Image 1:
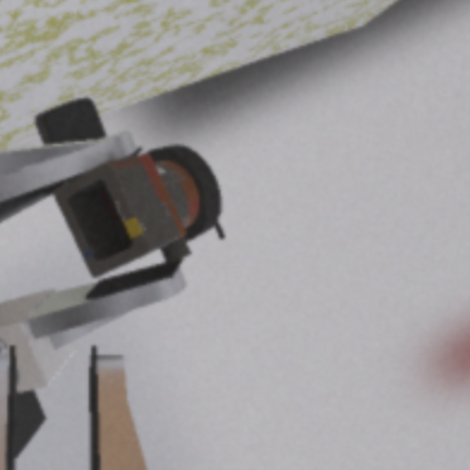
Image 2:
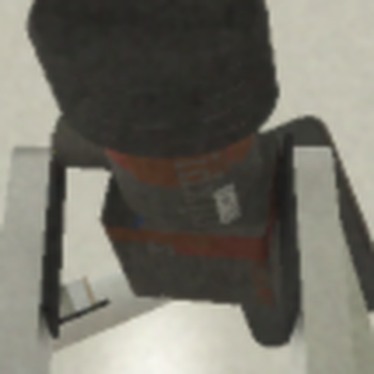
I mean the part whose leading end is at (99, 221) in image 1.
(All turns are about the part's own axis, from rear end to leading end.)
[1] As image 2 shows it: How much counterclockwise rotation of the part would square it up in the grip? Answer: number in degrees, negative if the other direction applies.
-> 9
